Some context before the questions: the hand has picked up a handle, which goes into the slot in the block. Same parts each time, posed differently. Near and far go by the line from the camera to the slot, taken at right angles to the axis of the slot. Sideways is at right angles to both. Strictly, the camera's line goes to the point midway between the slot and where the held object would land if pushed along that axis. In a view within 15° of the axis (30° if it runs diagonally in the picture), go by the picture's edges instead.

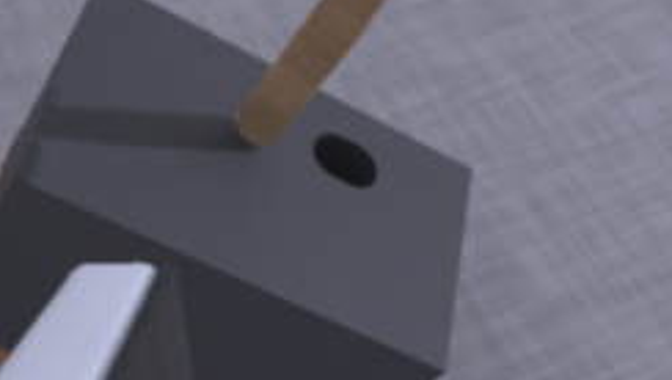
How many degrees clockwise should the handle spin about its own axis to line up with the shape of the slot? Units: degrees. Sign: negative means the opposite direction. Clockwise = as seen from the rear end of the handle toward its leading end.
-15
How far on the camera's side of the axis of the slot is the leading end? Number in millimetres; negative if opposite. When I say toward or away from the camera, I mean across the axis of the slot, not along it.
12
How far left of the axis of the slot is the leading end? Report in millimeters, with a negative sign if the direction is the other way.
19
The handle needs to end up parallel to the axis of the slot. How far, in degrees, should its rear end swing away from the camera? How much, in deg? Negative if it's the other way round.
10
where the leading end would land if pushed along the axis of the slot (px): (250, 135)
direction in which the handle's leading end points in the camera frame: [-0.48, 0.35, 0.80]

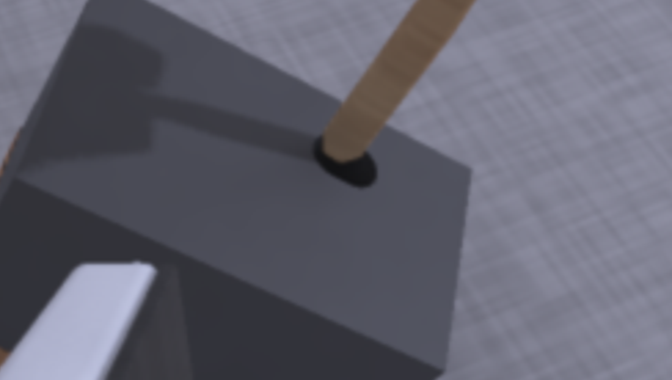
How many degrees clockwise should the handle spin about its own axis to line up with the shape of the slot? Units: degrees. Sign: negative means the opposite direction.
-6
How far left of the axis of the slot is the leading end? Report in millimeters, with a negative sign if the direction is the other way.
3
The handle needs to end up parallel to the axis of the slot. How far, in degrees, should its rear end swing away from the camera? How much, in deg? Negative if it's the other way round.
2
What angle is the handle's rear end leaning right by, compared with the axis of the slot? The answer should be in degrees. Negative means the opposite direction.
-2
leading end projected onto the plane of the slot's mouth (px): (333, 154)
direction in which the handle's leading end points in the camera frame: [-0.49, 0.49, 0.72]

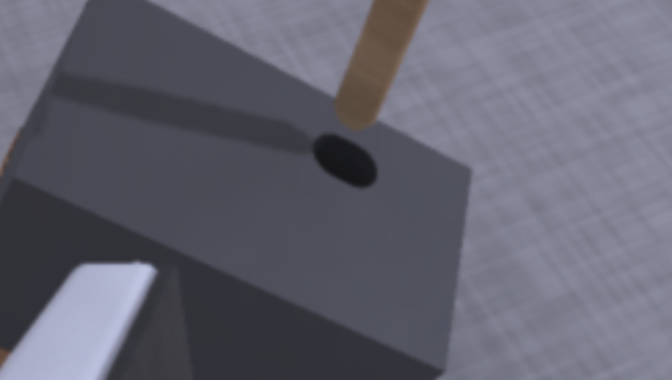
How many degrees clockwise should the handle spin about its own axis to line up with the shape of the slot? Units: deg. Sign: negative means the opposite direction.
-16
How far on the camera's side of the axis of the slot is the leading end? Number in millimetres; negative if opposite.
0
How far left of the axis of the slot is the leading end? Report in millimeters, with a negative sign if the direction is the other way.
5
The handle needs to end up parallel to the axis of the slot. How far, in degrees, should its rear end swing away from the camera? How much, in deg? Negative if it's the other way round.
10
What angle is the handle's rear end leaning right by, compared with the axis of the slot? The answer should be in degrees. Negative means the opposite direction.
-10
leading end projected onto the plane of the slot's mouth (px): (329, 147)
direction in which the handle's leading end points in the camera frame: [-0.32, 0.47, 0.83]

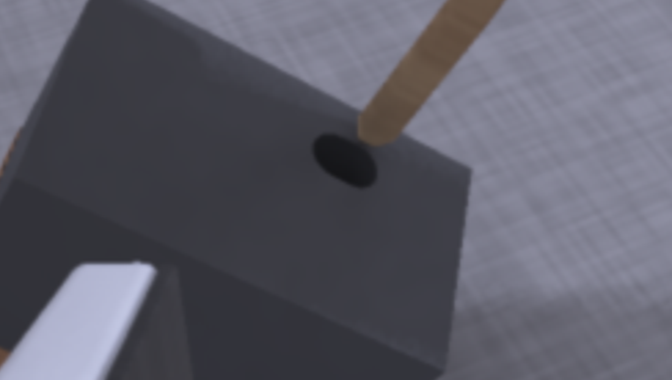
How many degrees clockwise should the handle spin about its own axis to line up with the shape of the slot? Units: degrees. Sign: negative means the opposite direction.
1
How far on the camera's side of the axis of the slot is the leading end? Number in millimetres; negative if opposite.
-11
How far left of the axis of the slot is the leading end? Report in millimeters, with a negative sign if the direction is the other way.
-1
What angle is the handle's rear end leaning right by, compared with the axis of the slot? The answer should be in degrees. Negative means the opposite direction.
-1
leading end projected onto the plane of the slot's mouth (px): (368, 138)
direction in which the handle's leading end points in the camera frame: [-0.51, 0.49, 0.71]

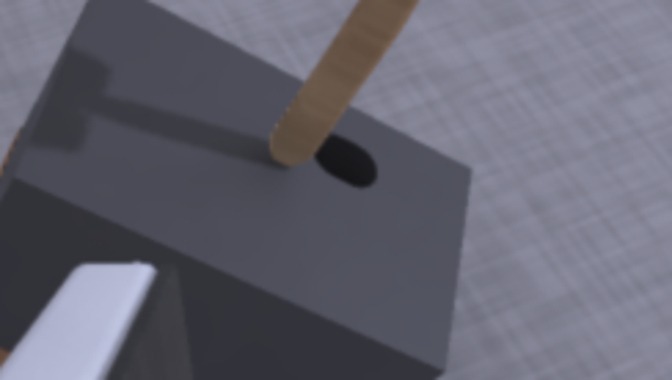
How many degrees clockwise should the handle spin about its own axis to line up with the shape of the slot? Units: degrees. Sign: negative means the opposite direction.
0
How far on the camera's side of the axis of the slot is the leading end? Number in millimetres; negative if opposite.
12
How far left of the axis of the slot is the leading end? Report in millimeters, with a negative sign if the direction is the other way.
11
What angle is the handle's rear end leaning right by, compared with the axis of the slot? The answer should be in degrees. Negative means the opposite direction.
-2
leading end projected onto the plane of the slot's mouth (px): (283, 157)
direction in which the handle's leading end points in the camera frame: [-0.50, 0.50, 0.71]

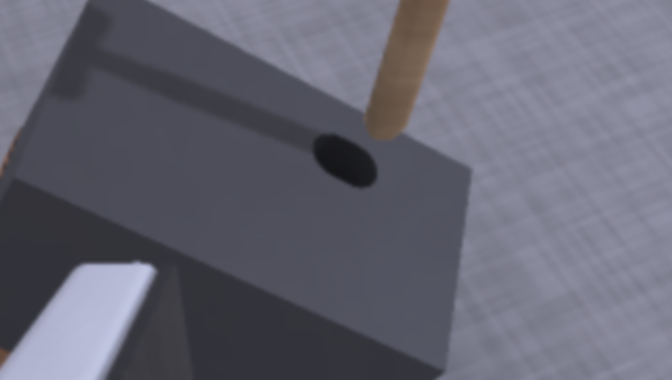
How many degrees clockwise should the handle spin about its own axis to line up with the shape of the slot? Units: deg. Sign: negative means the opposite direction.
22
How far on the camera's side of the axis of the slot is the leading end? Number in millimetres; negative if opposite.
-4
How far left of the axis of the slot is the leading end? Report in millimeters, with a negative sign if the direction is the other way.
-2
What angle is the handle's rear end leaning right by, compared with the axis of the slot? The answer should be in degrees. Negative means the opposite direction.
-16
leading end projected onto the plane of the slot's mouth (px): (361, 158)
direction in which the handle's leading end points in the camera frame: [-0.27, 0.60, 0.75]

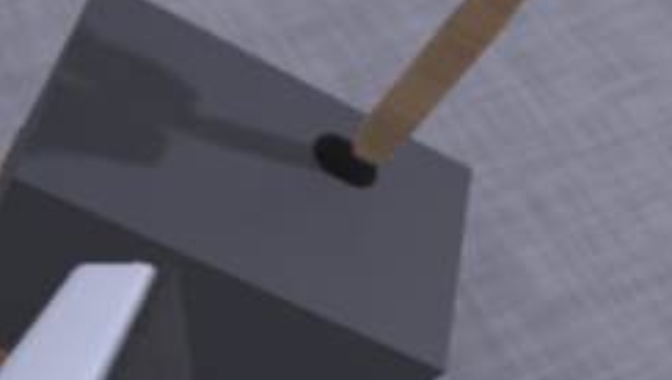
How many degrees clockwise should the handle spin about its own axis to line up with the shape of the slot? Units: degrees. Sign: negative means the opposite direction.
0
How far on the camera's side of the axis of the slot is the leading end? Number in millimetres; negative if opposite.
0
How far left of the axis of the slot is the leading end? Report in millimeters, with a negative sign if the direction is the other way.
-2
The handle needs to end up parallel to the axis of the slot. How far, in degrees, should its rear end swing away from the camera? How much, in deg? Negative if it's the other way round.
0
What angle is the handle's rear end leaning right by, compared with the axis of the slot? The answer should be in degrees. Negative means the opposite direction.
0
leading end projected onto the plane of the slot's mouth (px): (353, 168)
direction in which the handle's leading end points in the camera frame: [-0.53, 0.48, 0.70]
